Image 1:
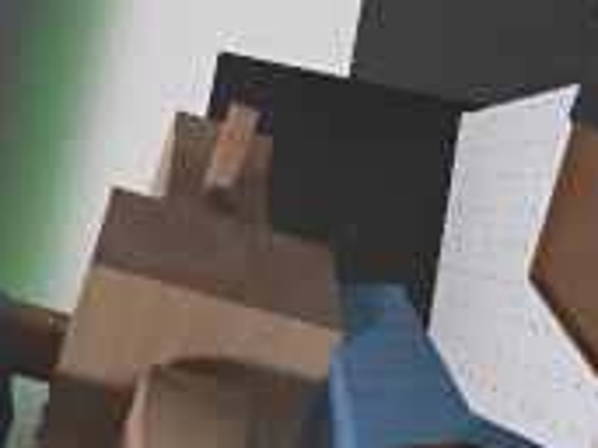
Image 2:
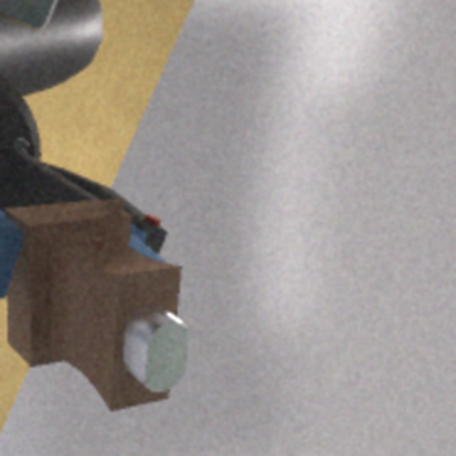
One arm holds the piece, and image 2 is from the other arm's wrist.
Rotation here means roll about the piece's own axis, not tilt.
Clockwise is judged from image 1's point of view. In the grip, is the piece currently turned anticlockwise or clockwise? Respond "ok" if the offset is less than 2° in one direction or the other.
Clockwise
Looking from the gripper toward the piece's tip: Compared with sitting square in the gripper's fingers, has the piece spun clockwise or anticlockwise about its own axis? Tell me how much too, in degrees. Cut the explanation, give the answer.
18° clockwise
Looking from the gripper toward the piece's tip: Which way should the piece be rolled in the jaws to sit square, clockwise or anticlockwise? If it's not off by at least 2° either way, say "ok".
Anticlockwise
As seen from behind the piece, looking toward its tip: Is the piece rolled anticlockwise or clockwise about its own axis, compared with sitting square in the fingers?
Clockwise
